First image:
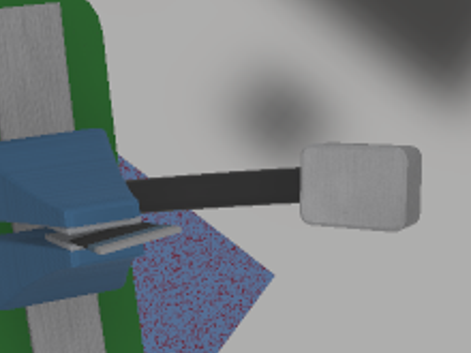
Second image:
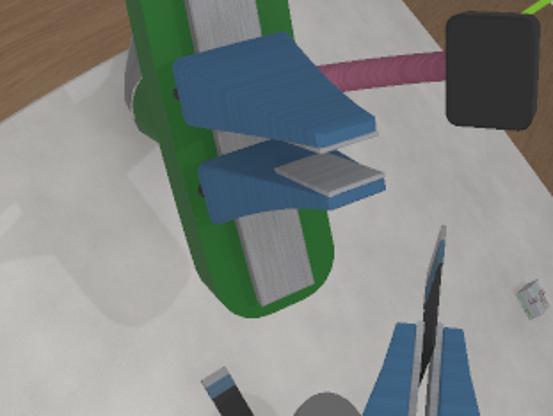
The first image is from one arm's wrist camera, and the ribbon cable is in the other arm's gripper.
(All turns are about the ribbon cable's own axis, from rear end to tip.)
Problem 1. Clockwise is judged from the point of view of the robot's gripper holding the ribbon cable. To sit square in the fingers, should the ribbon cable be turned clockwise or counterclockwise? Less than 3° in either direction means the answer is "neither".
counterclockwise
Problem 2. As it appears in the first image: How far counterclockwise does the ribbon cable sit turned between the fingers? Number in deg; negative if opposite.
6
